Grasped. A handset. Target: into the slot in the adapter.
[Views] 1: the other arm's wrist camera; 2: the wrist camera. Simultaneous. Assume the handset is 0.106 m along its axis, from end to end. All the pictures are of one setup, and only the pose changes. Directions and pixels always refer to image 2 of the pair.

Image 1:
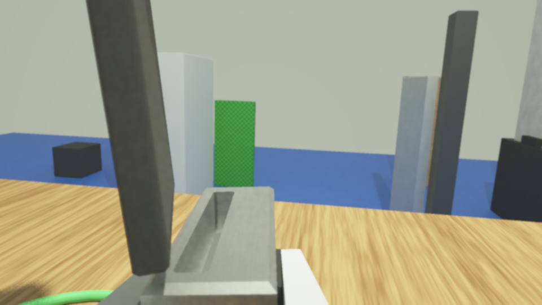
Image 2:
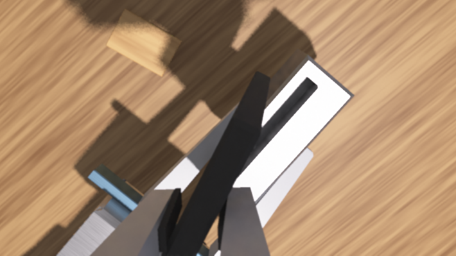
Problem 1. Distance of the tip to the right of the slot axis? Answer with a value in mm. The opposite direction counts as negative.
-18.3
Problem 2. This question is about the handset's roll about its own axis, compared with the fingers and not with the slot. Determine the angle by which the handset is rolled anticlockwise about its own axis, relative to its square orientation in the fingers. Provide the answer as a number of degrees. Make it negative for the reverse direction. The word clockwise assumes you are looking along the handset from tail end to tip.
-29
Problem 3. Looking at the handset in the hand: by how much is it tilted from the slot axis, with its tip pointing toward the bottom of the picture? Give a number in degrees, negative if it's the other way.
0
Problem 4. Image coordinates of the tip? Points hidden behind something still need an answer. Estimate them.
[234, 131]
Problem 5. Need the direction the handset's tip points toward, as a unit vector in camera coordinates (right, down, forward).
[0.08, -0.13, 0.99]

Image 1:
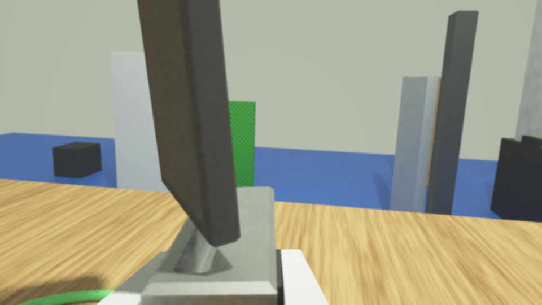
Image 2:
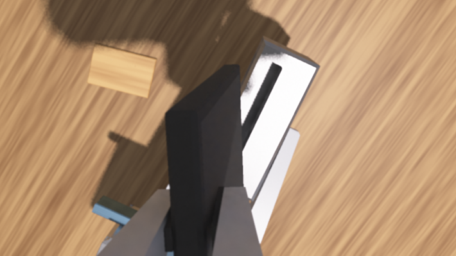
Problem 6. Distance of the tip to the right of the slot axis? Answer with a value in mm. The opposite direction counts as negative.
-6.8
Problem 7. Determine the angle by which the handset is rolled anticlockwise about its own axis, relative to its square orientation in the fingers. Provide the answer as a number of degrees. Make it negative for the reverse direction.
0
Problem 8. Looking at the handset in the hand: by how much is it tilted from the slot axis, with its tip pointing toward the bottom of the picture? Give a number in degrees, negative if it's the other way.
0
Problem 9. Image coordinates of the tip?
[234, 128]
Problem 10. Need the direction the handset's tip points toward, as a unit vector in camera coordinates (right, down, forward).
[0.09, -0.15, 0.98]

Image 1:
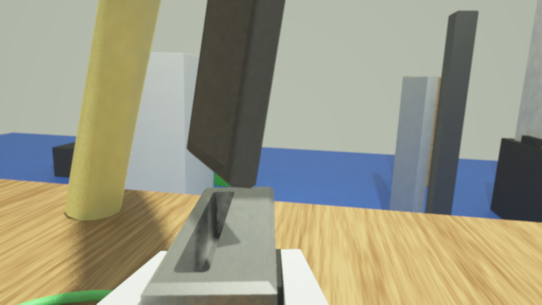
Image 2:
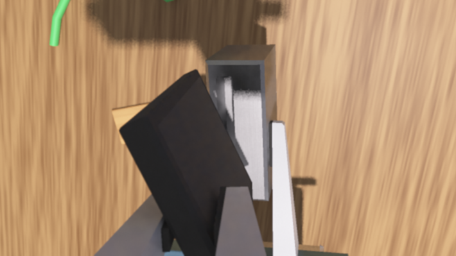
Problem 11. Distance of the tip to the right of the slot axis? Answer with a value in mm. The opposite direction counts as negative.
-0.5
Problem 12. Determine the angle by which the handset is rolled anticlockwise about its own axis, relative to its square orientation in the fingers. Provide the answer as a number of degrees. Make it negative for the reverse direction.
+23
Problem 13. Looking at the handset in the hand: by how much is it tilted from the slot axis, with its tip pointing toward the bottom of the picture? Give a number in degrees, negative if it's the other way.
+6
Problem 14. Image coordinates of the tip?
[218, 129]
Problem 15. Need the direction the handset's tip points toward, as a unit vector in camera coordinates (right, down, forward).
[0.00, -0.14, 0.99]

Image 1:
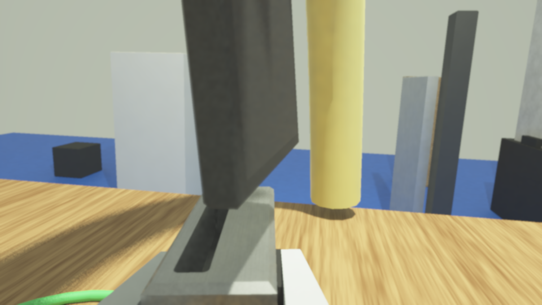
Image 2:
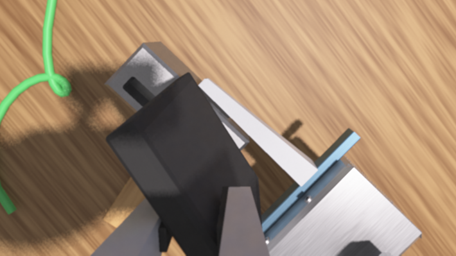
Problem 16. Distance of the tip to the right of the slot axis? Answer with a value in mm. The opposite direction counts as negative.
+27.4
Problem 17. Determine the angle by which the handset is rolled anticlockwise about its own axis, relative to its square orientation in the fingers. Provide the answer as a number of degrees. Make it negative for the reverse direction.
+30
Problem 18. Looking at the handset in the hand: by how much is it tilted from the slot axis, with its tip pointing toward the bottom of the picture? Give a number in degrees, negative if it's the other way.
-2
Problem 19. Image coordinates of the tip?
[218, 129]
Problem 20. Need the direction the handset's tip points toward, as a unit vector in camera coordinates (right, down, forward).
[0.00, -0.14, 0.99]

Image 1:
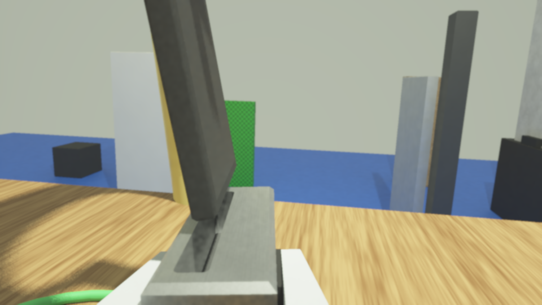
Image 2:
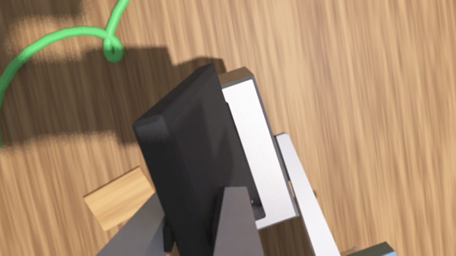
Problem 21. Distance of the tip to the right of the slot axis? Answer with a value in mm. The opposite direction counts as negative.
-2.7
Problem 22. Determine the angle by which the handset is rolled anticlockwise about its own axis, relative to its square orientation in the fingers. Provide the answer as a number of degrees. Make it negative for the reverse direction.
+16
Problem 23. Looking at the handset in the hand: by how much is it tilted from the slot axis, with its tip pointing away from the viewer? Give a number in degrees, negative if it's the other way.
-1
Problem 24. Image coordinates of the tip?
[226, 126]
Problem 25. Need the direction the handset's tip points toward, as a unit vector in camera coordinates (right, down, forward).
[0.04, -0.17, 0.99]
